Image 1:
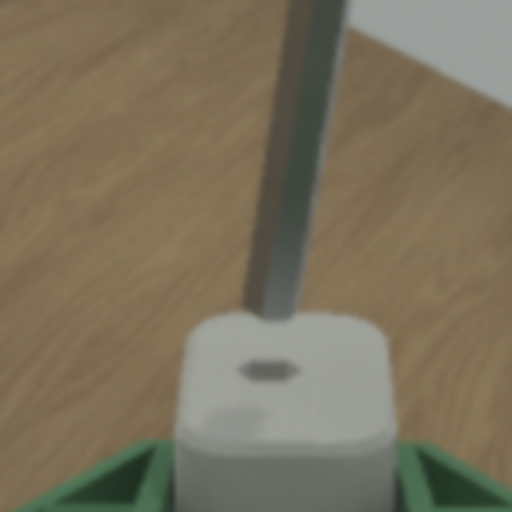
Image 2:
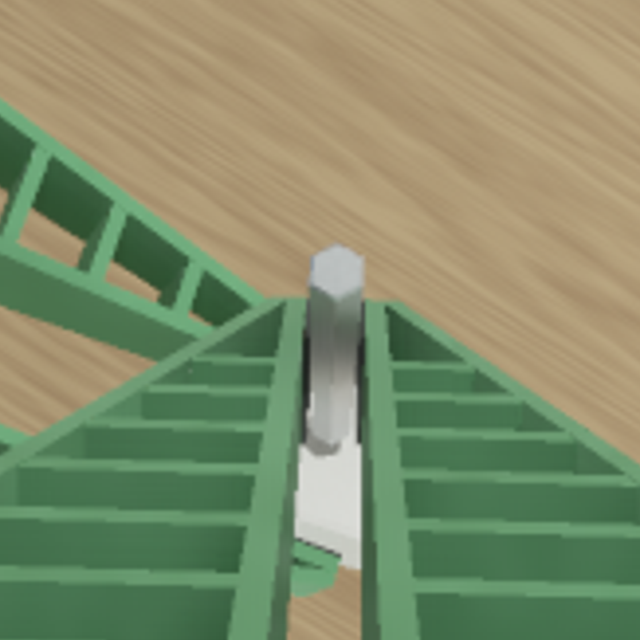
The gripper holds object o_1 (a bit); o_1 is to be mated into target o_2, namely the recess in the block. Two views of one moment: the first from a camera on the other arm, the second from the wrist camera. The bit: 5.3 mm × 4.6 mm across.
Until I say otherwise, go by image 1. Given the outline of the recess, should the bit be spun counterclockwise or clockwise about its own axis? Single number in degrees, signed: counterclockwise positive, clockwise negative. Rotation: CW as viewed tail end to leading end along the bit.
-15

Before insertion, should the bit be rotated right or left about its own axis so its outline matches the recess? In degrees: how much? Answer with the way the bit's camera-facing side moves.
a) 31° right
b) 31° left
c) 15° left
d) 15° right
c

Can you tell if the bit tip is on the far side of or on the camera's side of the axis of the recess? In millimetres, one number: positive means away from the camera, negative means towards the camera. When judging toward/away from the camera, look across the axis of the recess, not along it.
0.0

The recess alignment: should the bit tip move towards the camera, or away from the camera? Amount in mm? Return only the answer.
0.0 mm

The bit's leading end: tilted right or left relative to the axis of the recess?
Left

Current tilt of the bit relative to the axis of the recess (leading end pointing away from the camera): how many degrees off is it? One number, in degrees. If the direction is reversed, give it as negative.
9
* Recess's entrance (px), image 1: (269, 370)
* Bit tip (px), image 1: (269, 309)
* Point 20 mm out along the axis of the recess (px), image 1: (270, 152)
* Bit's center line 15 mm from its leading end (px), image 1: (295, 155)
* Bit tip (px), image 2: (331, 424)
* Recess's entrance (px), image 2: (322, 435)
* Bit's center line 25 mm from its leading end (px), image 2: (332, 384)
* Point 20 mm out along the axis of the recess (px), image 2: (355, 391)
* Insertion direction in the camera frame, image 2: [-0.22, 0.33, 0.92]
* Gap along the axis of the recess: 5.7 mm
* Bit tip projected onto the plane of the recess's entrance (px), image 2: (322, 436)
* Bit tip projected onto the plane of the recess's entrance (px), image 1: (269, 370)

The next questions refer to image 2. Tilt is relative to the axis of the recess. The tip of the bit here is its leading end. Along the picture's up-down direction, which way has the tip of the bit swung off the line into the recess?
Upward

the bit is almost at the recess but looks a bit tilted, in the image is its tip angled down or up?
its tip is angled up.
